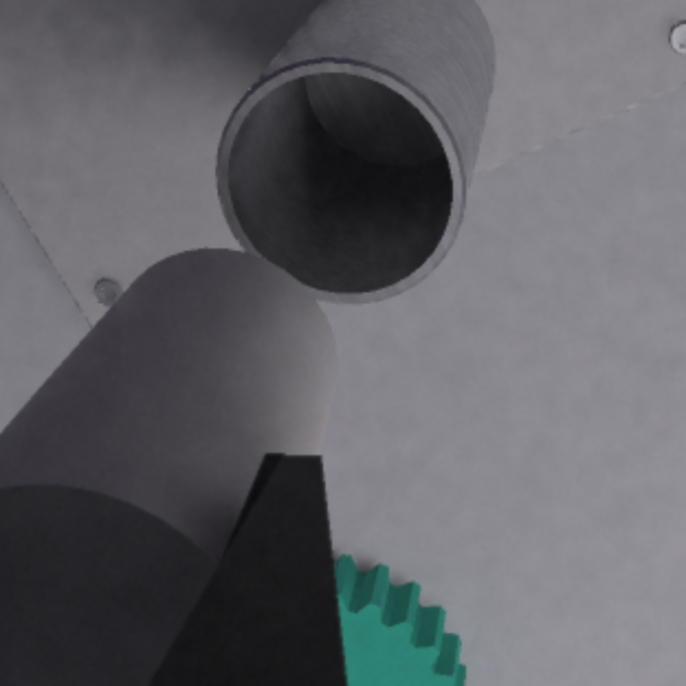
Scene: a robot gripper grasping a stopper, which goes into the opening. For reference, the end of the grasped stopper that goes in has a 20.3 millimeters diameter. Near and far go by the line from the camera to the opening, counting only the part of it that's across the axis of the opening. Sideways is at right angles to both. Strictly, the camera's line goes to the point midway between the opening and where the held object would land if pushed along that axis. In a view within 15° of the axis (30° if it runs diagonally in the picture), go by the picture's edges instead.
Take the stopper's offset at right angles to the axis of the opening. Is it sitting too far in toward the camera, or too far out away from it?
Too far out away from it

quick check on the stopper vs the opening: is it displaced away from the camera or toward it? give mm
away from the camera, 10 mm

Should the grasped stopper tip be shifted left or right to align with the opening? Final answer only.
right

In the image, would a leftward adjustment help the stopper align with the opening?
No
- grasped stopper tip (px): [225, 357]
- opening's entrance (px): [340, 187]
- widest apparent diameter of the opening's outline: 232 px
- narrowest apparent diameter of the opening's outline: 213 px
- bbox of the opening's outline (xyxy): [229, 72, 452, 293]
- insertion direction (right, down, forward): [0.00, -0.49, 0.87]
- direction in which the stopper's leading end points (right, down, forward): [0.00, -0.49, 0.87]
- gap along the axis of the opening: 23 mm
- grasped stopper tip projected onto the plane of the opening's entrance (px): [273, 267]
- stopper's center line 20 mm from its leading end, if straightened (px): [169, 462]
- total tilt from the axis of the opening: 0 degrees
